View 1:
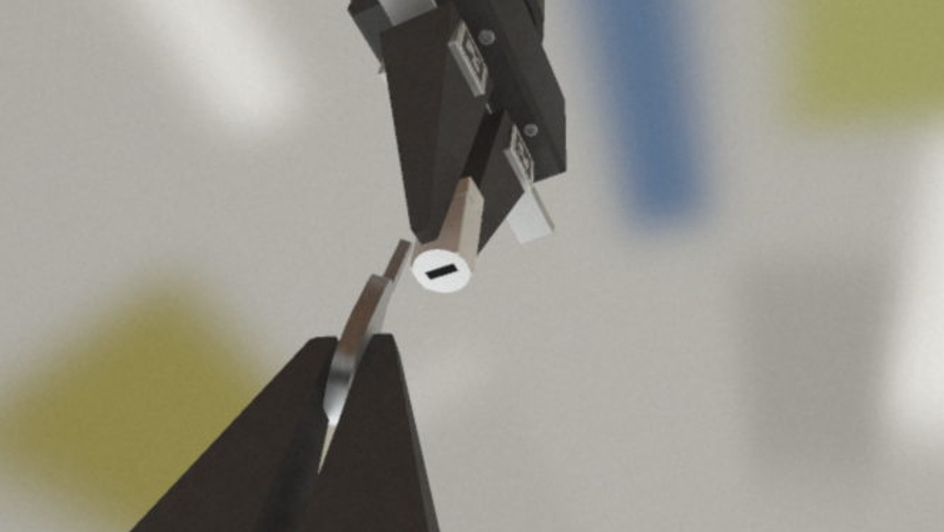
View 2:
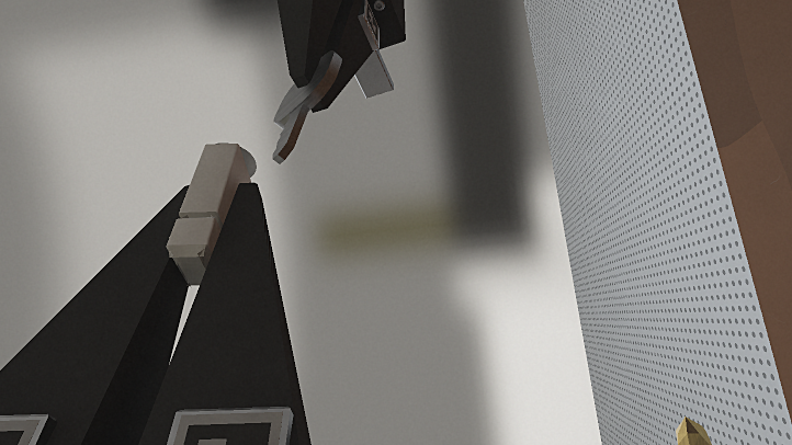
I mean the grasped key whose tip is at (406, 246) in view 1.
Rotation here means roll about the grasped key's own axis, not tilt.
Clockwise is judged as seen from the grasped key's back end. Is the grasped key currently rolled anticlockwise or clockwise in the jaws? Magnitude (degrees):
clockwise, 24°
